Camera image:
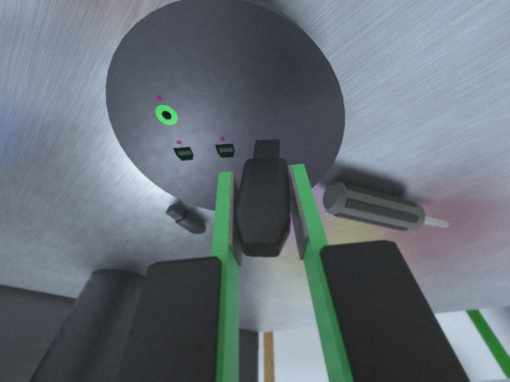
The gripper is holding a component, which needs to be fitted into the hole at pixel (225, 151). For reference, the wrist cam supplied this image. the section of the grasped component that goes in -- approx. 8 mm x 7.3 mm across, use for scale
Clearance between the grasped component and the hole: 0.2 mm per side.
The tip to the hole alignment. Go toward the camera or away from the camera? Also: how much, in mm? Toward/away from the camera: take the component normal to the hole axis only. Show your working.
Tip at [268, 148], hole at [225, 151]
Gap along the axis ≈ 19.1 mm
Pushed straight in, it lands at [266, 121]
Its miss has a component of 34.4 px toward the camera
Scale that way ≈ 1.96 px/mm
Offset = 34.4 / 1.96 = 17.6 mm
Answer: 17.6 mm away
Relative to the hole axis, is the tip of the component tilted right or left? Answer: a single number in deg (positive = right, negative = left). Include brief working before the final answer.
Tip at [268, 148]
30 mm back along its center line: [262, 219]
If it were straight, that would be at [271, 220]
The difference has a component of 8.6 px left
At about 4.08 px/mm, that's 8.6 / 4.08 = 2.1 mm
Its rear end leans asin(2.1 / 30) = 4° that way, so its tip points right
Answer: 4
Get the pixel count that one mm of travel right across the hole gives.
2.1
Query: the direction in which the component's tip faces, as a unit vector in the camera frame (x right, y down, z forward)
[0.08, -0.72, 0.69]
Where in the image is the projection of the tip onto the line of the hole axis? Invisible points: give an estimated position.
[220, 179]
